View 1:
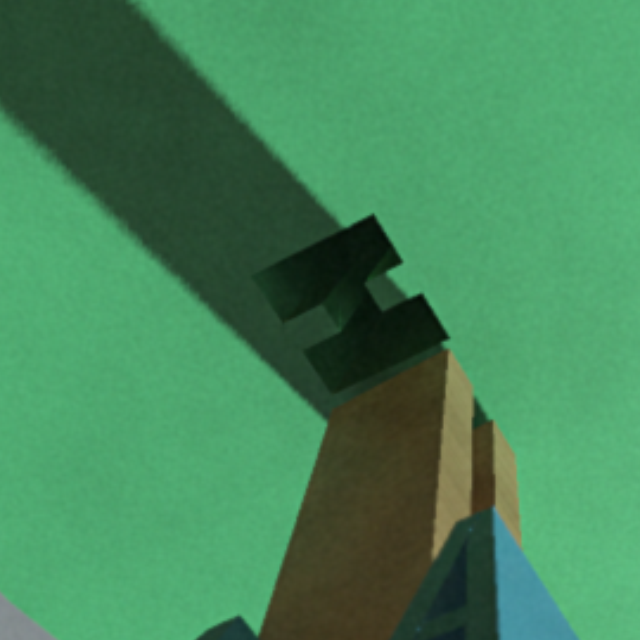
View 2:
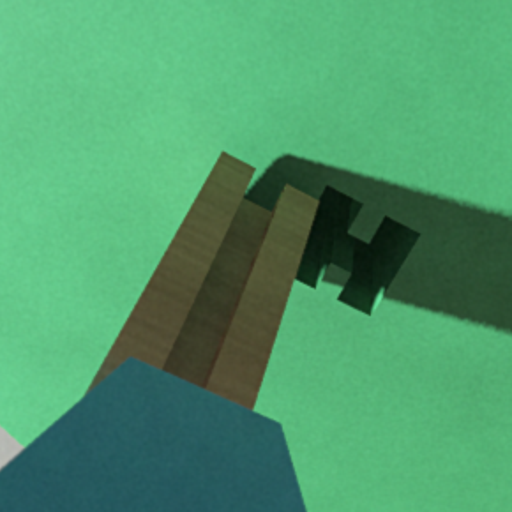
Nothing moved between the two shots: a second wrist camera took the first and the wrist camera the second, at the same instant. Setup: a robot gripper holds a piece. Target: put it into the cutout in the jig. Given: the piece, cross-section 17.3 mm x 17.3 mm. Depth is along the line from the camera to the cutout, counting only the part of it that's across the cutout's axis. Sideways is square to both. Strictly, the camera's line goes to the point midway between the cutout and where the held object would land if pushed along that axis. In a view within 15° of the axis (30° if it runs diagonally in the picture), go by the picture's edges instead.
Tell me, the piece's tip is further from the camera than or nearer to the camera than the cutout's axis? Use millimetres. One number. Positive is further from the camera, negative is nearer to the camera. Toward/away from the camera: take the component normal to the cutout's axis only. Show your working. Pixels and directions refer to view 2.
View 2: tip at [252, 213], cutout at [349, 253]
View 1: tip at [426, 429], cutout at [352, 307]
Let g be the gap along the axis, d the offset away from view 2's camera, and s the offset to the right in view 2
s ≈ -17.8 mm
In view 2 it looks -4.8 mm out along the axis: 0.39 g + 0.91 d + 0.14 s = -4.8
In view 1 it looks 7.9 mm out along the axis: 0.41 g - 0.89 d - 0.19 s = 7.9
Solving: g = 2.9 mm, d = -3.8 mm
Final answer: -3.8

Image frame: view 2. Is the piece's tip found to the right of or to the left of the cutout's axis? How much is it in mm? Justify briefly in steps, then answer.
Tip at [252, 213], cutout at [349, 253]
Gap along the axis ≈ 2.8 mm
Pushed straight in, it lands at [254, 208]
Its miss has a component of 103.0 px to the left
Scale that way ≈ 5.8 px/mm
Offset = 103.0 / 5.8 = 17.8 mm
Final answer: Left, 17.8 mm

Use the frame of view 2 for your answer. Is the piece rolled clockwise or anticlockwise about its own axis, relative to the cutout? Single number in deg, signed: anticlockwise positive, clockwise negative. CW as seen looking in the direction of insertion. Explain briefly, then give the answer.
Across its tip, its midline runs from [211, 193] to [292, 234]
Matched to the cutout, that would run from [211, 193] to [292, 234]
So it's rolled about 0°
Final answer: 0

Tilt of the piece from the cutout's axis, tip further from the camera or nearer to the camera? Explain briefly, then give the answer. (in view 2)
Tip at [252, 213]
30 mm back along its center line: [208, 314]
If it were straight, that would be at [221, 290]
The difference has a component of 27.2 px further from the camera
At about 6.32 px/mm, that's 27.2 / 6.32 = 4.3 mm
Its back end leans asin(4.3 / 30) = 8° that way, so its tip points nearer to the camera
Final answer: Nearer

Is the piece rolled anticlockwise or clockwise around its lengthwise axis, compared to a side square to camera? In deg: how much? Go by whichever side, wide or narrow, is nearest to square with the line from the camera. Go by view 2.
Clockwise, 3°

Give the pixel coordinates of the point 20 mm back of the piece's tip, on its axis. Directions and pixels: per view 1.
[419, 491]

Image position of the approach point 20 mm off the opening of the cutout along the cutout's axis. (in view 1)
[311, 366]

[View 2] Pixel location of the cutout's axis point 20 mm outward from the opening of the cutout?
[344, 303]

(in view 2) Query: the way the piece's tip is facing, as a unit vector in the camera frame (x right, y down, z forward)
[0.09, -0.61, 0.79]

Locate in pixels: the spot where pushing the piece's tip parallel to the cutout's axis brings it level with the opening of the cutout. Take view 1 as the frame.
[429, 420]
